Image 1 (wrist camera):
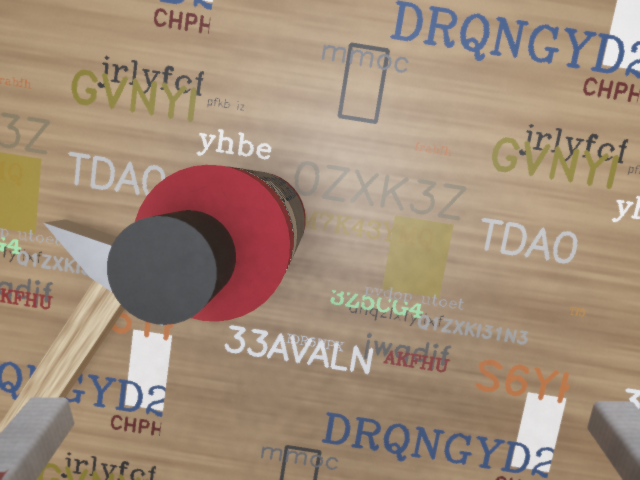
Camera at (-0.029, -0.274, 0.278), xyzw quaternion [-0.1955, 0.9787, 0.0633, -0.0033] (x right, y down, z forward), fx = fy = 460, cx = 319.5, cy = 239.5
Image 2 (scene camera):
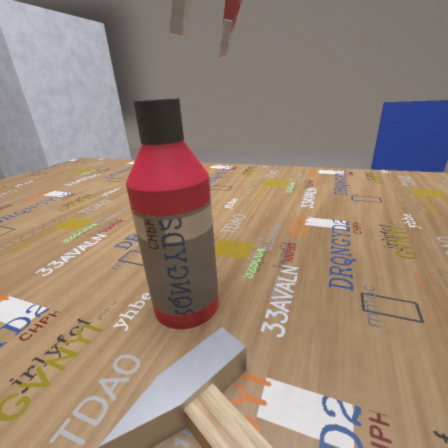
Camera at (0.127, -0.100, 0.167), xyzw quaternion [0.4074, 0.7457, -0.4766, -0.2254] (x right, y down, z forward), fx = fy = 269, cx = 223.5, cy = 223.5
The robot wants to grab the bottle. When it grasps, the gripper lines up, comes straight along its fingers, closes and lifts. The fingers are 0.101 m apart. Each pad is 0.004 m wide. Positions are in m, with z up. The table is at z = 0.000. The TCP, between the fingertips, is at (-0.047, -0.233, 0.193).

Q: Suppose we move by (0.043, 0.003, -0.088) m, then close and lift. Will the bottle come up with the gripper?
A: Yes.

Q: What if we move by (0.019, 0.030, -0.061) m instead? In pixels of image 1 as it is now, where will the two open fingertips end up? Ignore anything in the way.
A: (91, 379) and (393, 381)

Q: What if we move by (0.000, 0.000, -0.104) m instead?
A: (208, 289) and (449, 289)
